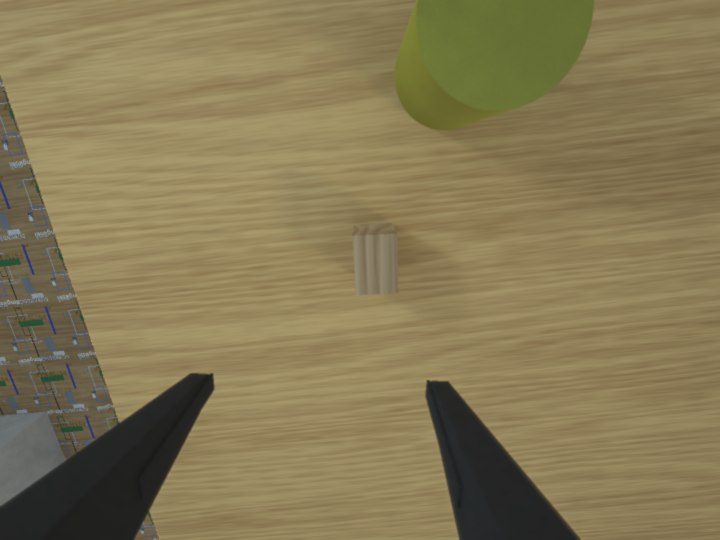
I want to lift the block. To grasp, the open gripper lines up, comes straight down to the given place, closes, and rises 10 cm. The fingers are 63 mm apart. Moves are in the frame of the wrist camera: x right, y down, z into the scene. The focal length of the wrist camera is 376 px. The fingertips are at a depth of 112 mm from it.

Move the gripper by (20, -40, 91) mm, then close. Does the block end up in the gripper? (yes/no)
yes

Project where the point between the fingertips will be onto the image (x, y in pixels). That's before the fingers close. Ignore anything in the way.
(375, 259)

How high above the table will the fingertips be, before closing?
22 mm

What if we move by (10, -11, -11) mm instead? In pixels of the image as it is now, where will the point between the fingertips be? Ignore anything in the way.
(352, 355)

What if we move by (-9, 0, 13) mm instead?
(295, 372)
